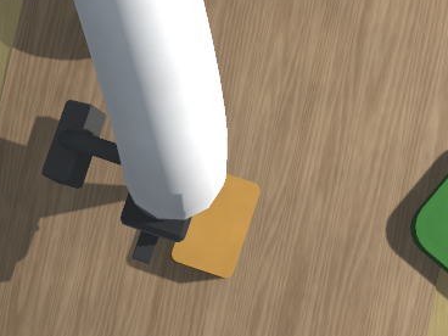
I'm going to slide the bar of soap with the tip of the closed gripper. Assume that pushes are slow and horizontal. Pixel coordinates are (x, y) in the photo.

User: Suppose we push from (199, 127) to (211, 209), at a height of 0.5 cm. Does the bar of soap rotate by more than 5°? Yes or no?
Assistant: No
